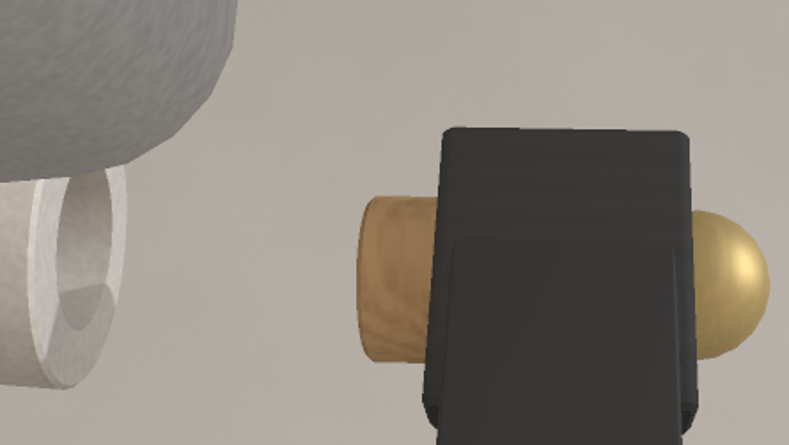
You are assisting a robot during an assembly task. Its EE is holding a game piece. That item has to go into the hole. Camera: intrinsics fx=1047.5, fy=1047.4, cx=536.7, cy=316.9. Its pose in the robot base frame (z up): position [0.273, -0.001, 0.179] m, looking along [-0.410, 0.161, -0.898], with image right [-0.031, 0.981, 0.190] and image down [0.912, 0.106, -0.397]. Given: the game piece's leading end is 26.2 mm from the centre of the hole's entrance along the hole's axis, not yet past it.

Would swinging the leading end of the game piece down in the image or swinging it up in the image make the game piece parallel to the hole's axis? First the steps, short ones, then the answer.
Leading end at (371, 279)
30 mm back along its center line: (696, 285)
If it were straight, that would be at (685, 308)
The difference has a component of 23.3 px up in the image
At about 10.63 px/mm, that's 23.3 / 10.63 = 2.2 mm
Its rear end leans asin(2.2 / 30) = 4° that way, so its leading end points down in the image
Final answer: Up
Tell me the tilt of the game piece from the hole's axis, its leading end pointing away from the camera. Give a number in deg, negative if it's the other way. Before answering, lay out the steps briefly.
If it were straight, the game piece would be seen about 88° from end-on
It's seen about 80° from end-on
Its rear end leans 88 - 80 = 8° towards the camera, so its leading end points away from the camera
Final answer: 8
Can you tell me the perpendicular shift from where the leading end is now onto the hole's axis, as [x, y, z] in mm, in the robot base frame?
[-2.0, 0.1, -2.0]
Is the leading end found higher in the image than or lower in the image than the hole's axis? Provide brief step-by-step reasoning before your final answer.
Leading end at (371, 279), hole at (86, 242)
Gap along the axis ≈ 26.2 mm
Pushed straight in, it lands at (76, 251)
Its miss has a component of 9.8 px down in the image
Scale that way ≈ 11.01 px/mm
Offset = 9.8 / 11.01 = 0.9 mm
Final answer: Lower
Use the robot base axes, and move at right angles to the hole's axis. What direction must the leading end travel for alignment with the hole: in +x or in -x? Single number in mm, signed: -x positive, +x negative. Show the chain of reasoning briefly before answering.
Move down in the image ≈ -0.9 mm, along [0.90, 0.02, -0.44]
Move away from the camera ≈ 2.7 mm, along [-0.44, 0.04, -0.90]
x: -0.9 × 0.9 + 2.7 × -0.44 = -2.0 mm
Final answer: 2.0
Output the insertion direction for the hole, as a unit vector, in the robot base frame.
[0.00, -1.00, -0.04]
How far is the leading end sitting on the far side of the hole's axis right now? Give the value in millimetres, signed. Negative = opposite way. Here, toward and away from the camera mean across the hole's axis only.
-2.7
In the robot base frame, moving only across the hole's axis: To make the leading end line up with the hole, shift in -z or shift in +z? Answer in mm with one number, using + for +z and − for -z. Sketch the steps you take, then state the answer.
Move down in the image ≈ -0.9 mm, along [0.90, 0.02, -0.44]
Move away from the camera ≈ 2.7 mm, along [-0.44, 0.04, -0.90]
z: -0.9 × -0.44 + 2.7 × -0.9 = -2.0 mm
Final answer: -2.0
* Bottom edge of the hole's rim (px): (79, 330)
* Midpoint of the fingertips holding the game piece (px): (563, 214)
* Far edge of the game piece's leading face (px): (384, 279)
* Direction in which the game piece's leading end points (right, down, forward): [-1.00, -0.02, 0.02]
